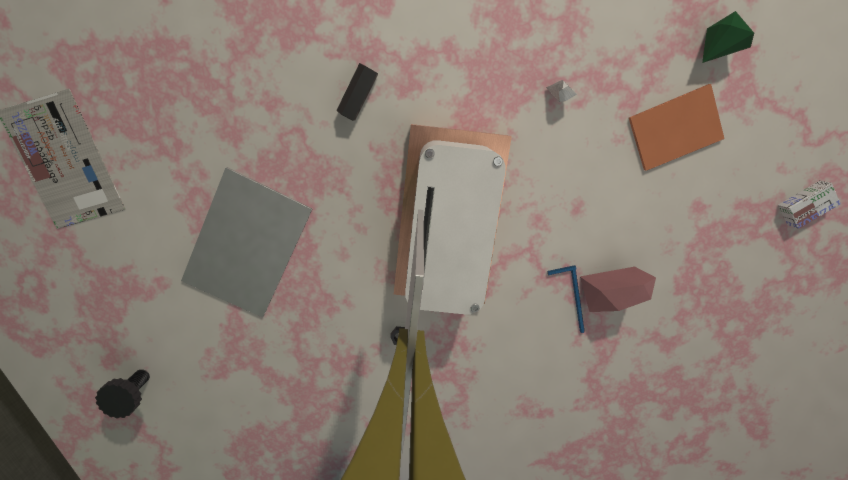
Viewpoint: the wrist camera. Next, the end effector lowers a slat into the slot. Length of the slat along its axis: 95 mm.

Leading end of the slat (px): (413,270)
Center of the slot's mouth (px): (424,240)
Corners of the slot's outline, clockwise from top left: (427,187), (434,187), (421,290), (415,290)
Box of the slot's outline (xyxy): [415, 187, 434, 290]
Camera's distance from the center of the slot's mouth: 28.7 cm
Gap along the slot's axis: 48 mm
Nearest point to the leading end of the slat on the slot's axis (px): (425,265)
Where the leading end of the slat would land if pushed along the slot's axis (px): (415,244)

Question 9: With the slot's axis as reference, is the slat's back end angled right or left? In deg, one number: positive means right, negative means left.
0

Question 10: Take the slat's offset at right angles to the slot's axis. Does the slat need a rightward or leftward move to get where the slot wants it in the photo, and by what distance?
Rightward, 6 mm

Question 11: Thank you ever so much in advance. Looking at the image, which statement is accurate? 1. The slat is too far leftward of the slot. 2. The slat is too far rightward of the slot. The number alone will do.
1

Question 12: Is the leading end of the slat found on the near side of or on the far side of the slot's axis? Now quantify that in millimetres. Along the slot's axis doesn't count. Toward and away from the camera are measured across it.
3 mm to the far side

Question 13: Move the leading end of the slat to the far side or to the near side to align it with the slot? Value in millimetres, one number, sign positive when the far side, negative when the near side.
-3
